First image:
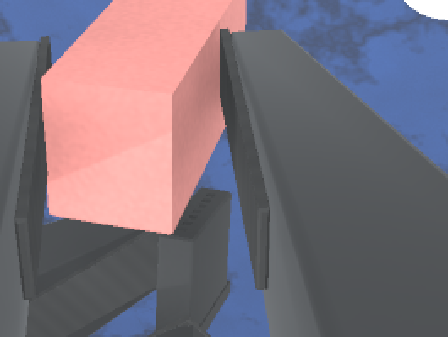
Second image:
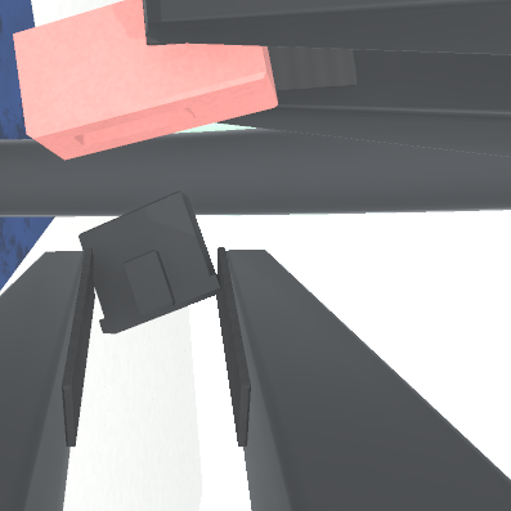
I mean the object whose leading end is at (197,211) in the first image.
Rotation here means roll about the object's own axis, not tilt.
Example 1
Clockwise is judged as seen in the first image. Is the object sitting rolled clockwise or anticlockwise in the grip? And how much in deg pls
19.6° clockwise

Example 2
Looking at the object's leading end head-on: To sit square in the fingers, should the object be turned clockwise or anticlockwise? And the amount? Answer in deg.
19.6° anticlockwise

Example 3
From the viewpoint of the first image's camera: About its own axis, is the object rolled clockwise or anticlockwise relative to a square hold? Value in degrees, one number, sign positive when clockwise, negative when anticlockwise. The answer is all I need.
19.6
